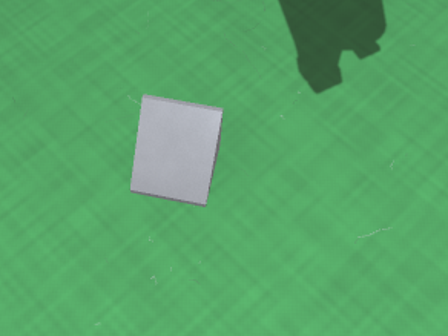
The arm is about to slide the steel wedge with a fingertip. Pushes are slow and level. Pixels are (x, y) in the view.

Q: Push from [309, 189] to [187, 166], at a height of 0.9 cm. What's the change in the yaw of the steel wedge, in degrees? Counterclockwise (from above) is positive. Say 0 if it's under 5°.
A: -25
